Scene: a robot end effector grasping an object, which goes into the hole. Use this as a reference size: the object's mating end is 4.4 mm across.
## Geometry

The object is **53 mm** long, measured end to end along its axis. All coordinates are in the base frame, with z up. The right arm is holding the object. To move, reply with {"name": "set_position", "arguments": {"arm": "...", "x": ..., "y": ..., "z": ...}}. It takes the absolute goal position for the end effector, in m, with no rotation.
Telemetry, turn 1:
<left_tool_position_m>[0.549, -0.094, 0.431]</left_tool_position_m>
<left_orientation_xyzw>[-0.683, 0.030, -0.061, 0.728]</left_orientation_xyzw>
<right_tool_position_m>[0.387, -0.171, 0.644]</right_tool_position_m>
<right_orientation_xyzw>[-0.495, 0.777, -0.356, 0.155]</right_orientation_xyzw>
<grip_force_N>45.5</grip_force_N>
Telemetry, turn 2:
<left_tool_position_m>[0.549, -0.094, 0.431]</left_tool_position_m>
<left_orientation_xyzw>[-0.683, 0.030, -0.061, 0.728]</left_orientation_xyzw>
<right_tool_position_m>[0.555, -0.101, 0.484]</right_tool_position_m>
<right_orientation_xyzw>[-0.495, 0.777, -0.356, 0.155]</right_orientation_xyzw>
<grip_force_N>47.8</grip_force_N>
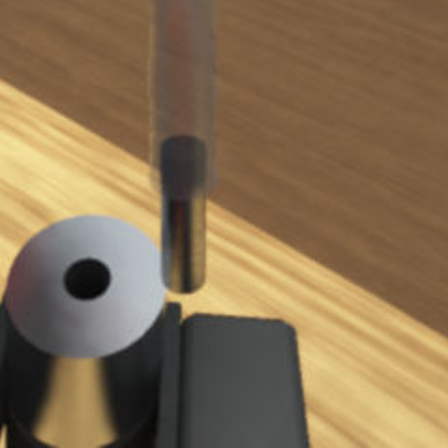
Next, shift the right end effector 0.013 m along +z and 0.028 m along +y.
{"name": "set_position", "arguments": {"arm": "right", "x": 0.555, "y": -0.073, "z": 0.497}}
